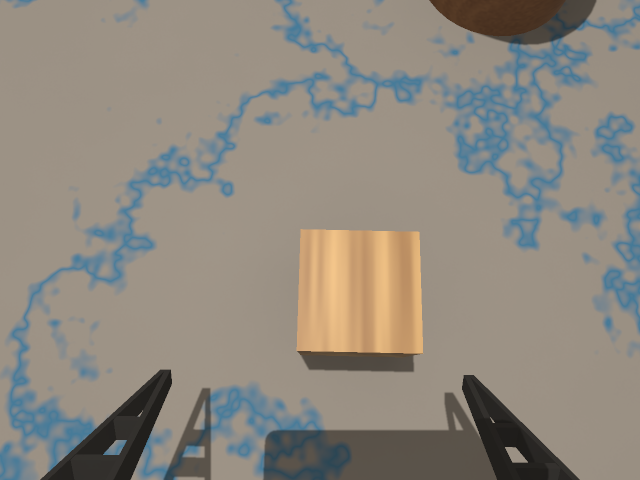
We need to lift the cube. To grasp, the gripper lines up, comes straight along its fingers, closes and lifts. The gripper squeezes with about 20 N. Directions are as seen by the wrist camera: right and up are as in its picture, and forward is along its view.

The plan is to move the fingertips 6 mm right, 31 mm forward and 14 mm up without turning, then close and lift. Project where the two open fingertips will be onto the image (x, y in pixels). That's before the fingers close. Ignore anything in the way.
(216, 309) and (454, 314)

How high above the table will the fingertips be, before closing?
15 mm

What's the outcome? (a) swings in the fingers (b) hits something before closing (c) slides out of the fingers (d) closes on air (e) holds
e

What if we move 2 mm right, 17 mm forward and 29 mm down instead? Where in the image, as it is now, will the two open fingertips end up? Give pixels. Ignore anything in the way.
(194, 456) and (453, 461)
